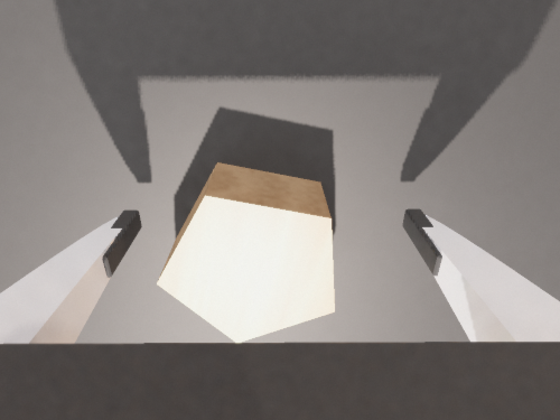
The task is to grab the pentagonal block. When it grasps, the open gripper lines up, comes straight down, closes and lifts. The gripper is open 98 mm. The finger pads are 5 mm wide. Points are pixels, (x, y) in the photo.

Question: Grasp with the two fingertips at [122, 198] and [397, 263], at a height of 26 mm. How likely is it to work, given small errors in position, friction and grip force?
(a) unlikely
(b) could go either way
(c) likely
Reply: b
